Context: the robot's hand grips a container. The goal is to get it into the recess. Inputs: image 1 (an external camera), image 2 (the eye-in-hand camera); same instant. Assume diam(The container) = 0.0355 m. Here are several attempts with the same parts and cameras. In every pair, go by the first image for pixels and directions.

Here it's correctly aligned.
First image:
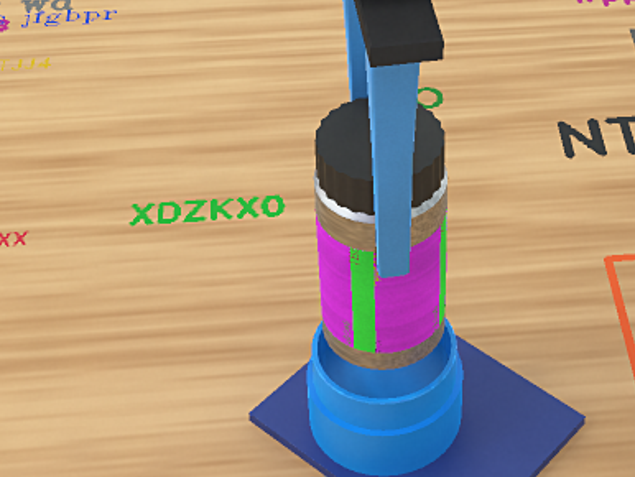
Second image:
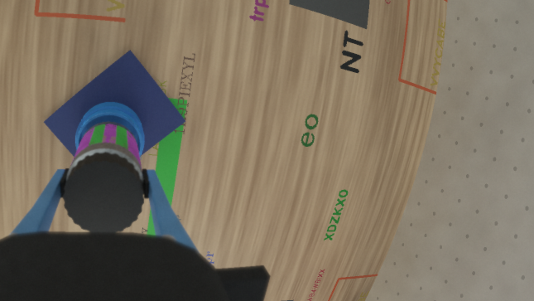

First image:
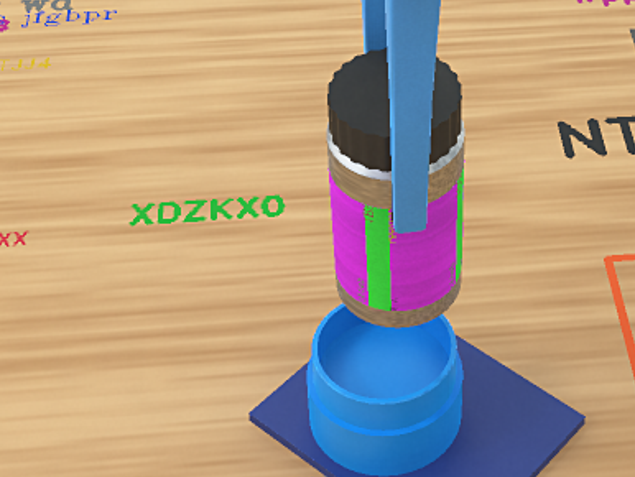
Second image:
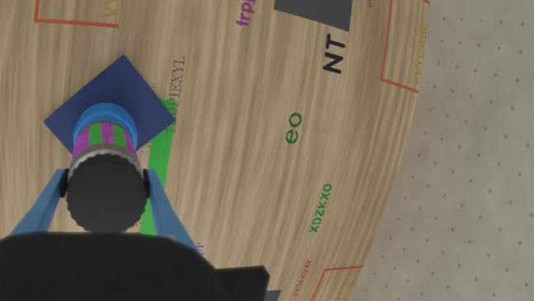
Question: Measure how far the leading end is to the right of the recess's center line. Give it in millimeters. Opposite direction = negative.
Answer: 4.5
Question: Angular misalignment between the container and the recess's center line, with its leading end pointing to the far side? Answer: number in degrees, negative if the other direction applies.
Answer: 2
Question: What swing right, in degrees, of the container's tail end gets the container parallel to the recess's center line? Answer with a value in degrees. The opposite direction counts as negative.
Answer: 0
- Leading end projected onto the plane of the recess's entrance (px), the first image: (399, 342)

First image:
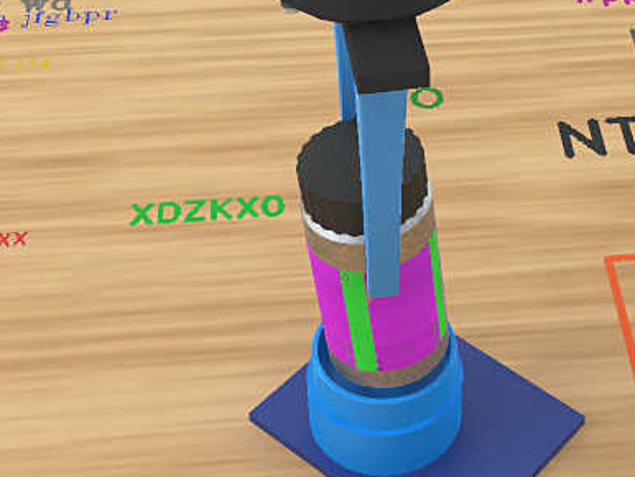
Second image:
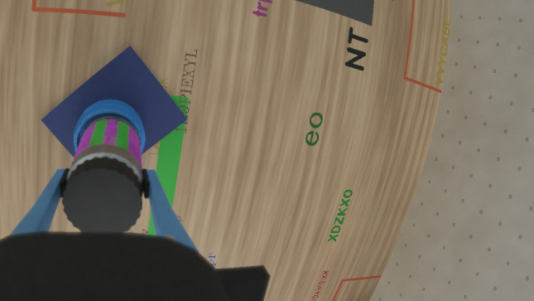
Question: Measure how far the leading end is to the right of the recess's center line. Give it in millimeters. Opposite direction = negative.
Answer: 1.4
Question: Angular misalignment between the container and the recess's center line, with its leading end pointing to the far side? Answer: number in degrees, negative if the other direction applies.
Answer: -1
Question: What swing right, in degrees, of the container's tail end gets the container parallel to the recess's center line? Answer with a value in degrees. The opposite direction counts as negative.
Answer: 5
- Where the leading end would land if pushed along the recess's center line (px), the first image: (389, 348)

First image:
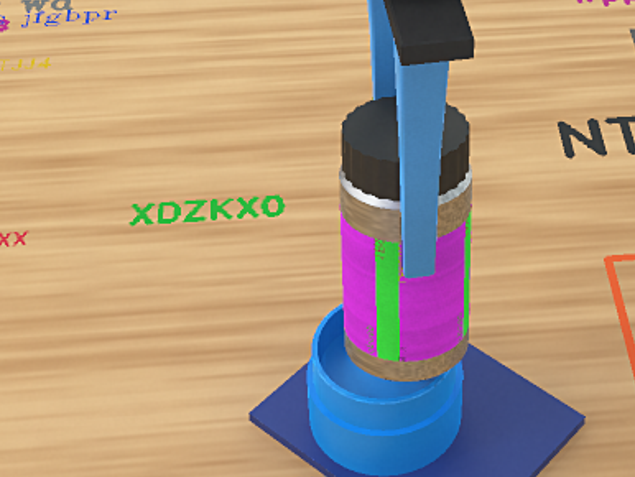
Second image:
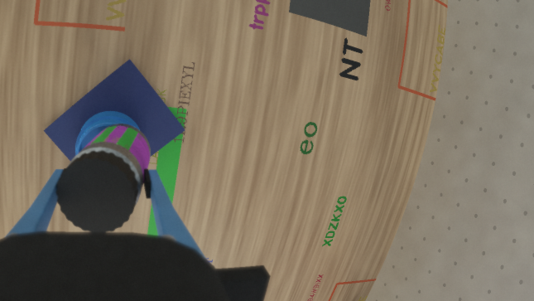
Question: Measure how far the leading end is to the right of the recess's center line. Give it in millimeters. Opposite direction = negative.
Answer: 6.5
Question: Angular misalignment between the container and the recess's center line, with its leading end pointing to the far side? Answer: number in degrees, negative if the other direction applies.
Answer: -9
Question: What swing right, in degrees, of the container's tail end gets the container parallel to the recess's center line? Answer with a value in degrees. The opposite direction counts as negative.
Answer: 0
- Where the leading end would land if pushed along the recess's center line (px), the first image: (406, 364)
